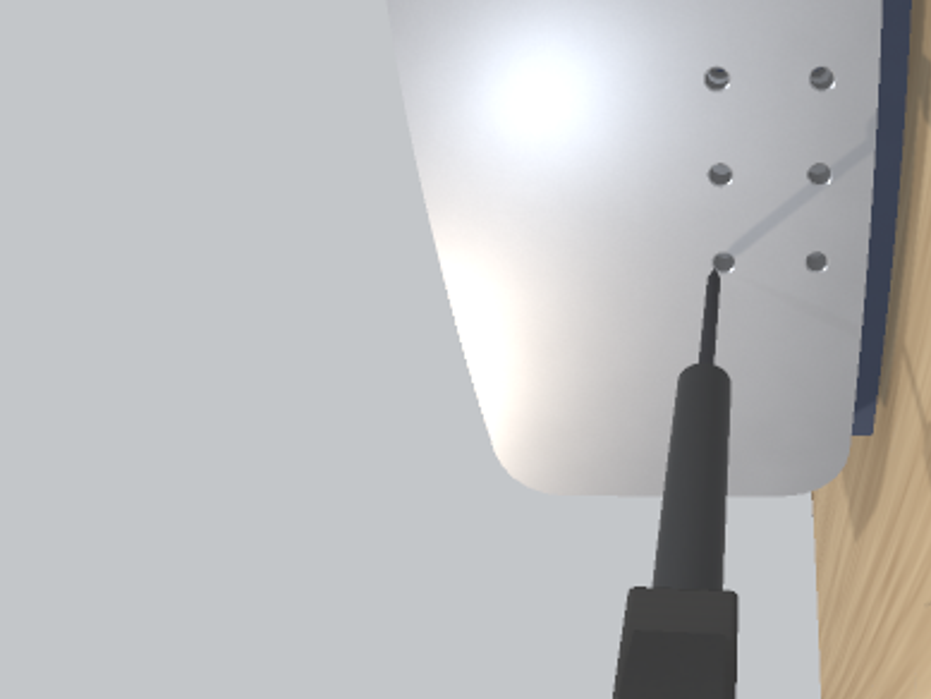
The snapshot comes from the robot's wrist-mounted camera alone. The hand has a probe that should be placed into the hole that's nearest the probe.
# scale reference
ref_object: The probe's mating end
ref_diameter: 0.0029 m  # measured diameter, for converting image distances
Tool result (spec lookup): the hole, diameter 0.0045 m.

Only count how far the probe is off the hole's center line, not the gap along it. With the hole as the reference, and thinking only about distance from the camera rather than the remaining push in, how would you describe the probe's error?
Further from the camera than the target
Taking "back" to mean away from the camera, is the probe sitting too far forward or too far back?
too far back
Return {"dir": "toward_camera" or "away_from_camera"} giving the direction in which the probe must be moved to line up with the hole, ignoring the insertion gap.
{"dir": "toward_camera"}
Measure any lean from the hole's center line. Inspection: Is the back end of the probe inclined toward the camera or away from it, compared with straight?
The back end is inclined 4° away from the camera.
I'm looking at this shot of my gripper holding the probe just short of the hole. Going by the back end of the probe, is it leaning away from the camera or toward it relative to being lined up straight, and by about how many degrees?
Away from the camera, 4°
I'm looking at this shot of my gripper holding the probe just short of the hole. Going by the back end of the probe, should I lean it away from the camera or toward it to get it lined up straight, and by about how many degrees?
Toward the camera, 4°
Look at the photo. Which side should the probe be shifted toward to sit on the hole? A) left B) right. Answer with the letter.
B
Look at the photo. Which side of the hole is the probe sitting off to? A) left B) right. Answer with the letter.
A
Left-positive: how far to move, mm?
-1.8 mm
